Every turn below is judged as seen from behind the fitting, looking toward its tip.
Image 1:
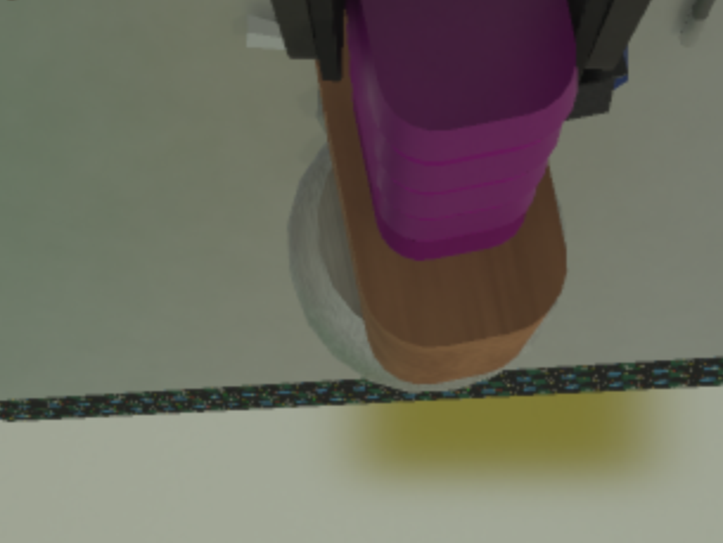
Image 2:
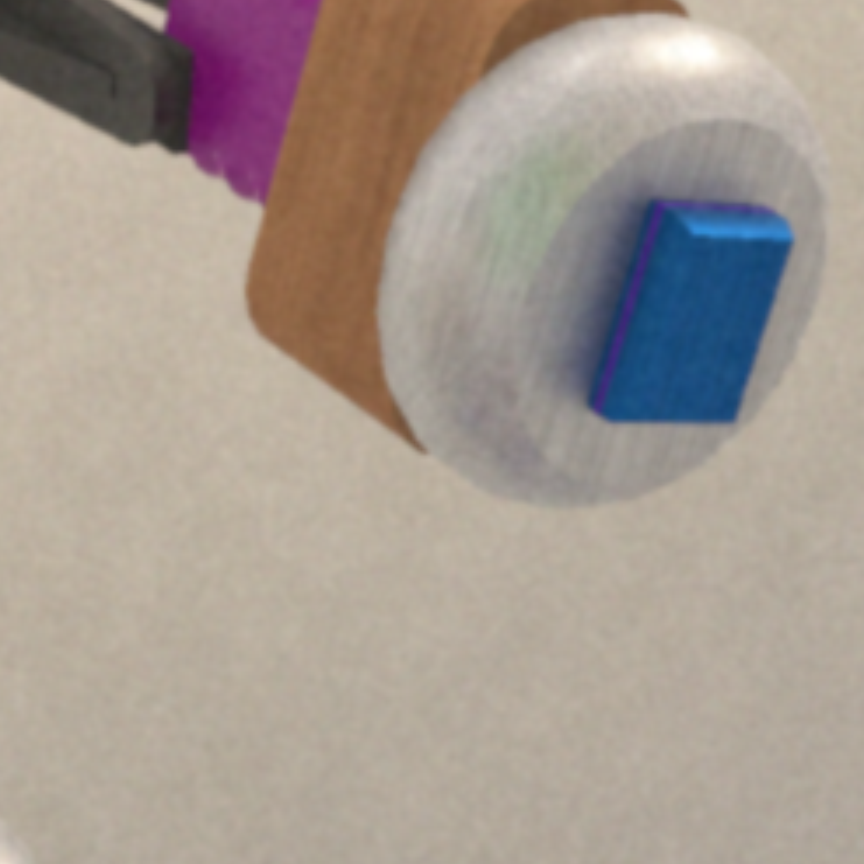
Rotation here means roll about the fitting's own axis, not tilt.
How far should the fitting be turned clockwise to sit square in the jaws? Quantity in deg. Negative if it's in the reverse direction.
+14
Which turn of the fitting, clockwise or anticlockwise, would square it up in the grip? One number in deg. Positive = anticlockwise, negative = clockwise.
-14
